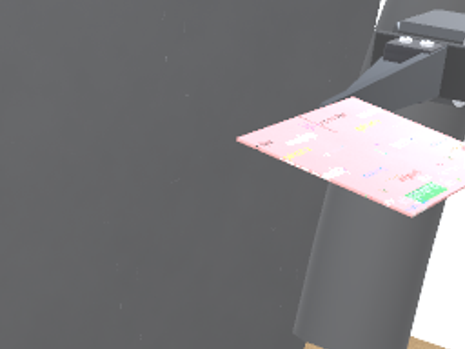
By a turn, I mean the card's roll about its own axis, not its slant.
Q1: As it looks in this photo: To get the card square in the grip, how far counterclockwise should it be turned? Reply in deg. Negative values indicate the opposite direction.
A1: 11
